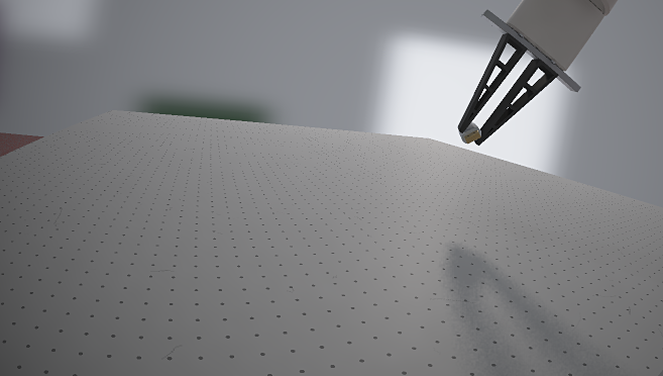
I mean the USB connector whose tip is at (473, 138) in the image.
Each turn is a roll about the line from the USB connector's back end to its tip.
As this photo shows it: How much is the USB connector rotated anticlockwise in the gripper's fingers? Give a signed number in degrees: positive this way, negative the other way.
-26
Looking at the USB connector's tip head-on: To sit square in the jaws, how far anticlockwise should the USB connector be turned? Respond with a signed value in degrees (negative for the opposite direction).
26
